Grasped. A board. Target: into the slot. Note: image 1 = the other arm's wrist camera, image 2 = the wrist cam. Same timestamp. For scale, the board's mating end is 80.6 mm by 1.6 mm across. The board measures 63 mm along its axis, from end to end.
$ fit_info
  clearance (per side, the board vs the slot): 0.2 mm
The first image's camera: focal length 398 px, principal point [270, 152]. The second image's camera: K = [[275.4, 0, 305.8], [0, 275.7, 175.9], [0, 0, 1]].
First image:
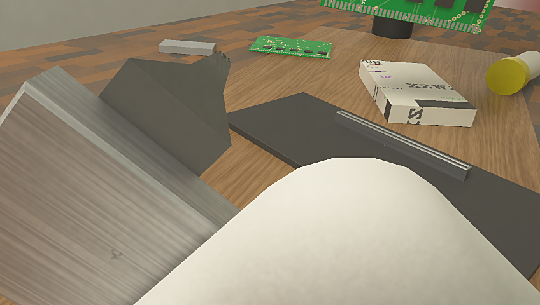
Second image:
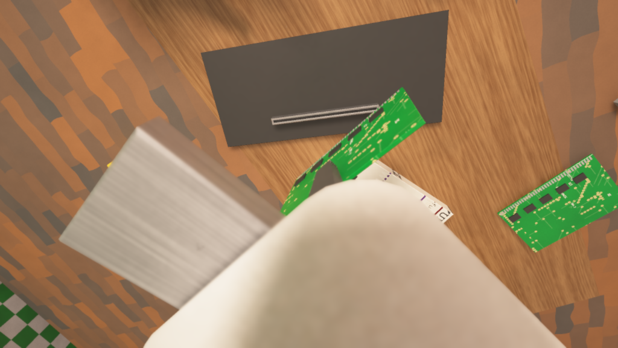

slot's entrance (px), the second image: [323, 115]
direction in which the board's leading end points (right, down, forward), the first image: [-0.13, 0.82, 0.56]
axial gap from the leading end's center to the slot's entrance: 61 mm
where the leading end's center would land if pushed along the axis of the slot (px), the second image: [341, 113]
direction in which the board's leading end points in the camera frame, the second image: [0.20, -0.45, 0.87]
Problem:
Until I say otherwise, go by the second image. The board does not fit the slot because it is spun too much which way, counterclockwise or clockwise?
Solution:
counterclockwise
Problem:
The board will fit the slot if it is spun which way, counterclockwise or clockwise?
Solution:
clockwise
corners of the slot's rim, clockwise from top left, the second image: [275, 120], [374, 107], [374, 110], [275, 122]
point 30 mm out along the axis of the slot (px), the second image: [322, 126]
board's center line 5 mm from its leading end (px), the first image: [401, 9]
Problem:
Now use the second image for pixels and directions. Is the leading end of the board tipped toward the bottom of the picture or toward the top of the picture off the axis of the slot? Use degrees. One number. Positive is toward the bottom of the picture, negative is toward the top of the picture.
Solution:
0
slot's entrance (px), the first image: [396, 136]
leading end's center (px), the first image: [398, 19]
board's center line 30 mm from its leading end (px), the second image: [339, 159]
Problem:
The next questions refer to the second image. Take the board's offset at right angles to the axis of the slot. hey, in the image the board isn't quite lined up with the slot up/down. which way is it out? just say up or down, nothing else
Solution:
up
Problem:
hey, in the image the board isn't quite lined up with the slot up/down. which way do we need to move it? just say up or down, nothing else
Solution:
down
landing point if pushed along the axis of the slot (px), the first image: [375, 126]
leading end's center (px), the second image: [344, 138]
